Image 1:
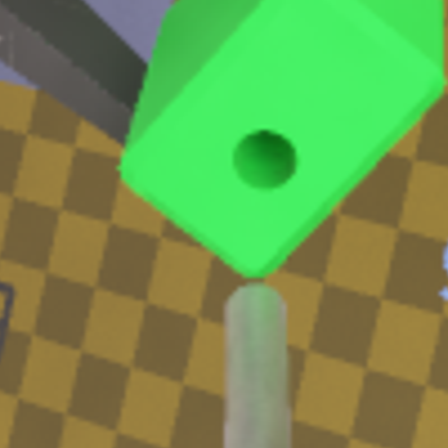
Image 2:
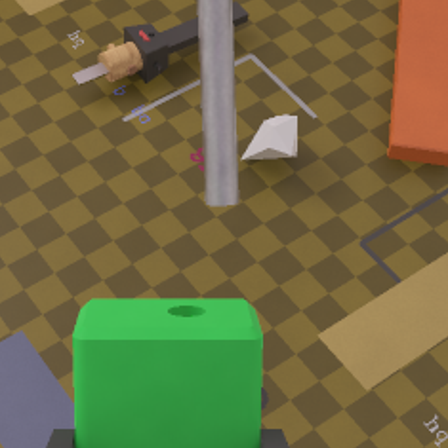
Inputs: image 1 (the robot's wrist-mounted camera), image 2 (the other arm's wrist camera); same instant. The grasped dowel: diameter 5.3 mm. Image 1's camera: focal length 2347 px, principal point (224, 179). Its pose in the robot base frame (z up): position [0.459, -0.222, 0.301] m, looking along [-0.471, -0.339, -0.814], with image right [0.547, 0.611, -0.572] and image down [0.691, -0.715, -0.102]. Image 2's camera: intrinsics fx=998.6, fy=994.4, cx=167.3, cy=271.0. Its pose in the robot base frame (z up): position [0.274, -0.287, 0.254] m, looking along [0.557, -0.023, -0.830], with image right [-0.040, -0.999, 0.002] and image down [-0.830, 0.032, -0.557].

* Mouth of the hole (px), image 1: (265, 160)
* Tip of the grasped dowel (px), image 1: (256, 310)
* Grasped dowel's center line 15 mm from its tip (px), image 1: (257, 392)
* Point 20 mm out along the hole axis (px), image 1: (251, 252)
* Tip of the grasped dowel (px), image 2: (222, 203)
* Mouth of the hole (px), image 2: (186, 311)
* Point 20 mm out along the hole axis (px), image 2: (187, 185)
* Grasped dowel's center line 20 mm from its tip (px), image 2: (217, 74)
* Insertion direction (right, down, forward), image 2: [0.00, 0.97, 0.25]
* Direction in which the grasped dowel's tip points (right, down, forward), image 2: [0.05, 0.98, 0.19]
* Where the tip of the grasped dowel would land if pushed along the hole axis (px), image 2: (221, 302)
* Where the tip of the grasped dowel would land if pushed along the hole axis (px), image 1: (266, 232)
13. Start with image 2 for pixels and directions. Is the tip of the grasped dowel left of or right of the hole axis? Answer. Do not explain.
Right
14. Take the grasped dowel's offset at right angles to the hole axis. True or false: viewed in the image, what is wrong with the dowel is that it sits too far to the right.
True
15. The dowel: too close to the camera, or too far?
Too far
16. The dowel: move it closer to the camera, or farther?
Closer
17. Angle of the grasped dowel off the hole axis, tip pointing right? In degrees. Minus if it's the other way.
3
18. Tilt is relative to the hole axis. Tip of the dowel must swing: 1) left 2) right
1
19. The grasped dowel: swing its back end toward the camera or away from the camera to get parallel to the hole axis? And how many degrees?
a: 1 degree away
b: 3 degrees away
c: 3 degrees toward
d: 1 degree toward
c
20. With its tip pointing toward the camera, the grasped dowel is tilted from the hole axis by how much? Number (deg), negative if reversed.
3
